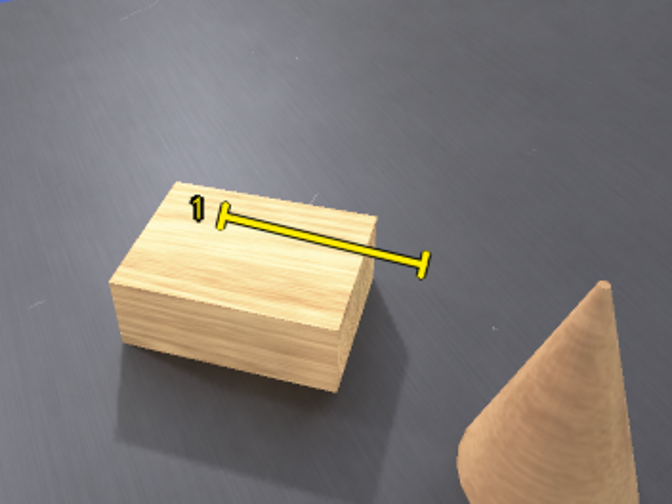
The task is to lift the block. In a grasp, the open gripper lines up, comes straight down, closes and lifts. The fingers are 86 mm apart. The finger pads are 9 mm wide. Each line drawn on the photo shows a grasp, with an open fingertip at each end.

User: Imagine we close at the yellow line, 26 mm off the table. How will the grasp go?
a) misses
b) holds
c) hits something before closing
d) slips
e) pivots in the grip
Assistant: c
